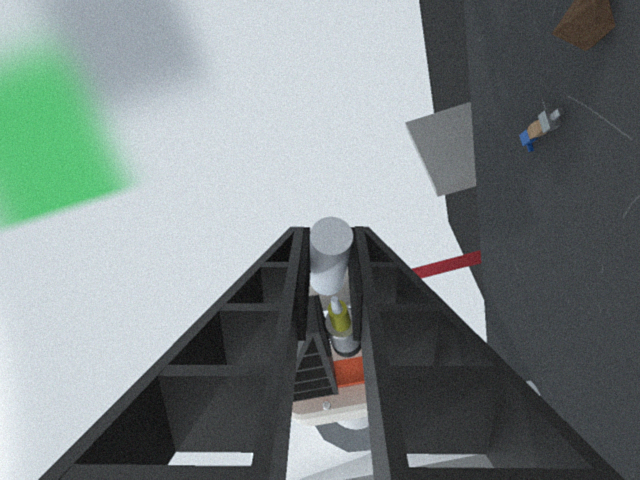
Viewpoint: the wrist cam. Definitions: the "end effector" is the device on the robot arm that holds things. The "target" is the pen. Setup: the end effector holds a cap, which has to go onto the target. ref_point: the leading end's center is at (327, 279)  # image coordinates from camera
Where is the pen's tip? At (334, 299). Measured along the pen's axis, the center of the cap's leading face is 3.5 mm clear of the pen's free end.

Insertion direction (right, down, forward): [0.13, 0.46, 0.88]
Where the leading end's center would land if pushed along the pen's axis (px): (328, 283)
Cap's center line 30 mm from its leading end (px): (330, 242)
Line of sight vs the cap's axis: 20 degrees
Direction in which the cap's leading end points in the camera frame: [-0.02, 0.43, 0.90]
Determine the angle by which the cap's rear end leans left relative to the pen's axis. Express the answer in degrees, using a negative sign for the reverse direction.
-8
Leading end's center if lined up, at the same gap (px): (333, 295)
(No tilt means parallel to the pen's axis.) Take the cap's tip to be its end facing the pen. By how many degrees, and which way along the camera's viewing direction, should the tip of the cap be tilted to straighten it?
5° toward the camera
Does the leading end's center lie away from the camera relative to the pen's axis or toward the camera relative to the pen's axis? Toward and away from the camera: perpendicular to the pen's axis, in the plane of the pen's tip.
Away
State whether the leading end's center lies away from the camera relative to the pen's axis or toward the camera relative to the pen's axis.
Away
